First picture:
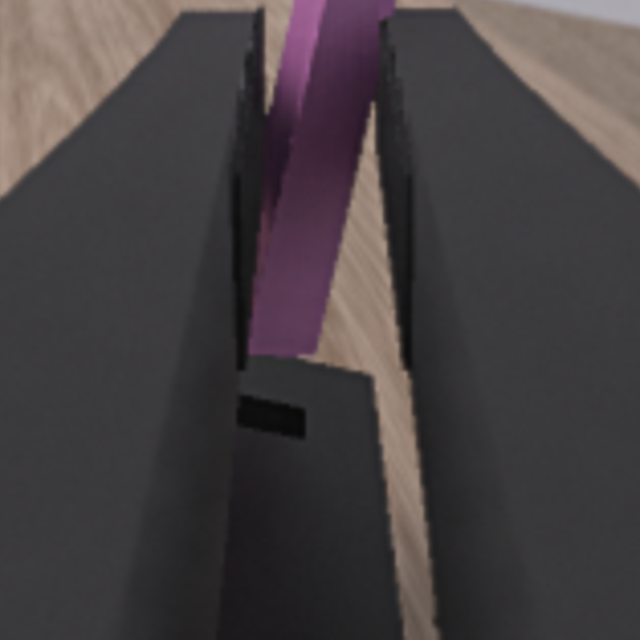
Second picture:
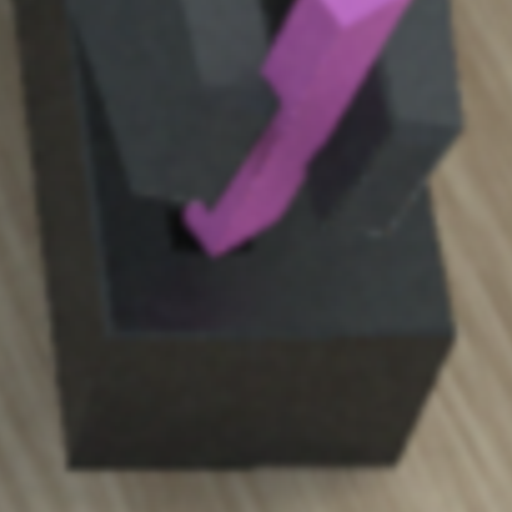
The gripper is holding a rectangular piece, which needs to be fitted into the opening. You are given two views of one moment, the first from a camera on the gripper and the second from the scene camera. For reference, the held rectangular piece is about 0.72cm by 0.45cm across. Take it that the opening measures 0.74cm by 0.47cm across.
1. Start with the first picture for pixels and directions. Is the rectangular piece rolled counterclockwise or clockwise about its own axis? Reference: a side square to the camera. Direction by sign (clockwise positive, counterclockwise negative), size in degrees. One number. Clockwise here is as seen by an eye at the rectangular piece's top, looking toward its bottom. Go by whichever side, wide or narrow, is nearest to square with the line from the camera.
-35
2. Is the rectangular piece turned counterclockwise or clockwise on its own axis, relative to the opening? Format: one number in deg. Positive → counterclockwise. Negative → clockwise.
31
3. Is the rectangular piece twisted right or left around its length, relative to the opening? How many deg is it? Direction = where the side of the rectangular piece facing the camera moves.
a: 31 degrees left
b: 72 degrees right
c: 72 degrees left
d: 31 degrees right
d
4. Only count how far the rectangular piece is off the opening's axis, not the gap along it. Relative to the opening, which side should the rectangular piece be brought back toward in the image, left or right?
Right
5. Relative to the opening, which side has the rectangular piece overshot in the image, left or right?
Left
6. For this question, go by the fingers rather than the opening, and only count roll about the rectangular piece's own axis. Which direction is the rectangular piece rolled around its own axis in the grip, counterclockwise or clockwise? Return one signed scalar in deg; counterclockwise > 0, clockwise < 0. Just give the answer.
34
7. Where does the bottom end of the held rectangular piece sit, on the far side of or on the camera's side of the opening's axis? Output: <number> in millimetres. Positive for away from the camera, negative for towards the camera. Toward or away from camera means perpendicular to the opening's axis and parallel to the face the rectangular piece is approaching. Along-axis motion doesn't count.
1.8
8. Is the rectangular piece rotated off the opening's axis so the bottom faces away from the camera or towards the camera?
Towards
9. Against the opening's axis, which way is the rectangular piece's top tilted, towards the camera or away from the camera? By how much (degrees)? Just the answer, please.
Away, 12 degrees
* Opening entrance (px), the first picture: (260, 414)
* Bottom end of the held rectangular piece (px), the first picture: (266, 345)
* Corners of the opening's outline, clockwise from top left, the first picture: (218, 388), (304, 407), (304, 440), (213, 420)
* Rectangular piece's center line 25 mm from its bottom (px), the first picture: (334, 46)
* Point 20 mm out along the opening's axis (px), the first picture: (319, 185)
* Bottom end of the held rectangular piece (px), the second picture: (231, 216)
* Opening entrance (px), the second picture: (210, 230)
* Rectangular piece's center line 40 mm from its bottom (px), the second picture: (350, 6)
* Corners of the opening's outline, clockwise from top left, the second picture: (165, 208), (247, 207), (254, 252), (171, 252)
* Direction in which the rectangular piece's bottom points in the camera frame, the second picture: [-0.11, 0.30, 0.95]
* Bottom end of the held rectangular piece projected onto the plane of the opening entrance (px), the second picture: (220, 248)
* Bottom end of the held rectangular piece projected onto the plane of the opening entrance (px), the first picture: (252, 399)
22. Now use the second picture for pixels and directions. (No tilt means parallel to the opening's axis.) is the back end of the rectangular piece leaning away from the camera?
no
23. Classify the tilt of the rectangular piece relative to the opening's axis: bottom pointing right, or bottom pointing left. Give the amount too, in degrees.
Left, 5 degrees
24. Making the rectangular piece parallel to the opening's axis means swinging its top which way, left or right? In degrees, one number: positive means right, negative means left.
-5
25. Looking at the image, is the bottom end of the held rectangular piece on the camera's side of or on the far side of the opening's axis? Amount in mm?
Camera's side, 1.5 mm
